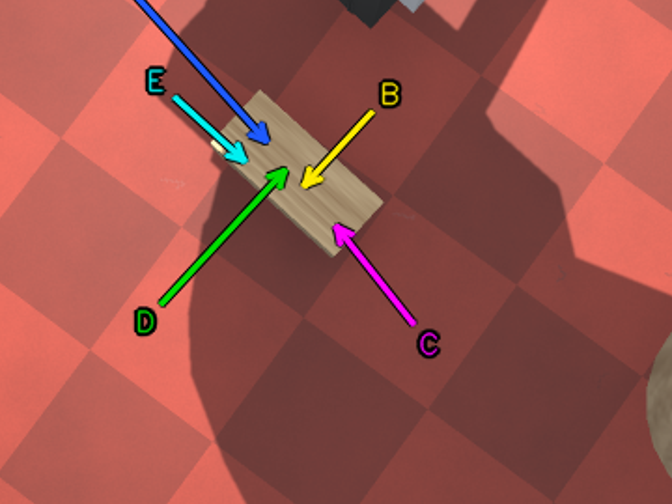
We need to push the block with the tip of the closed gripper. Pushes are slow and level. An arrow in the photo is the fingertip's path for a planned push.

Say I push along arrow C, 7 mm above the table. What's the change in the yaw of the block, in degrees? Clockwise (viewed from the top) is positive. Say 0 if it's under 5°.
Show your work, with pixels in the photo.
The push goes from (412, 323) to (337, 227).
In the photo, it goes mostly up.
The center of mass is at (296, 175).
The push's line passes through the center of mass.
Pushing up, through the center of mass, slides it with almost no turn.
Answer: 0
